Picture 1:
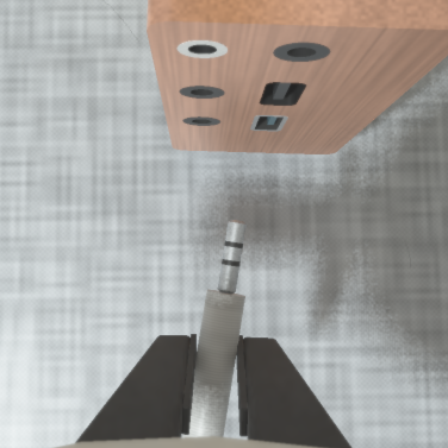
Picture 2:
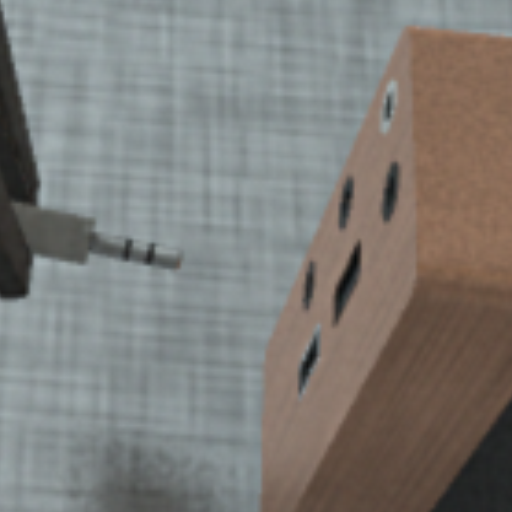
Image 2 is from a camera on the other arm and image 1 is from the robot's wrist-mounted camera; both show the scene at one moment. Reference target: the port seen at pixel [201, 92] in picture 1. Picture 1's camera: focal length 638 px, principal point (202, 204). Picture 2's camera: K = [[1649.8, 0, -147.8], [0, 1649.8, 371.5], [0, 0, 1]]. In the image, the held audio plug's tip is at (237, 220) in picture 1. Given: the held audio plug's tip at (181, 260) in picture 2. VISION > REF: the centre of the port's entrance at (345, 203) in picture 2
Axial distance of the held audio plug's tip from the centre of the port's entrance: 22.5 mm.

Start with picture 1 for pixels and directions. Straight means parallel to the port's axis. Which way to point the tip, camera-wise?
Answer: Away from the camera.
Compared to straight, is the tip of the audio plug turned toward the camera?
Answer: Yes
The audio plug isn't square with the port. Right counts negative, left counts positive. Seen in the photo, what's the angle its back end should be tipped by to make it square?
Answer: -8°
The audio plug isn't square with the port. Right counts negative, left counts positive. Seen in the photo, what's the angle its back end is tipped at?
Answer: 8°
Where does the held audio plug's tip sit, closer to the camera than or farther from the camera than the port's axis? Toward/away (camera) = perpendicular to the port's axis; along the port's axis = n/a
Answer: Farther
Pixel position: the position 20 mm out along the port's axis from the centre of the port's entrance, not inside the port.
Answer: (198, 201)
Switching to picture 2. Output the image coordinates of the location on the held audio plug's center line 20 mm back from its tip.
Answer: (52, 234)
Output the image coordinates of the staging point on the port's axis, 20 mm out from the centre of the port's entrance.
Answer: (210, 187)
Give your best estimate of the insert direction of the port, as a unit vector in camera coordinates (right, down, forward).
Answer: [0.99, 0.12, -0.07]
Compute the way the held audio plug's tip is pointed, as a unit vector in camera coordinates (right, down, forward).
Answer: [0.96, 0.21, -0.17]
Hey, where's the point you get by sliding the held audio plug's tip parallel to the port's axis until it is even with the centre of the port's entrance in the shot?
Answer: (330, 278)
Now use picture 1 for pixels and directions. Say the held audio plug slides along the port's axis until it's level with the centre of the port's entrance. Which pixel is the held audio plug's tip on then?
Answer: (240, 106)
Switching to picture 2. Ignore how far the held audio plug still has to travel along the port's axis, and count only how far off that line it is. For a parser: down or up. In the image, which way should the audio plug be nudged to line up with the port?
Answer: up
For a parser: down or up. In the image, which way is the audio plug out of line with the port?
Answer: down
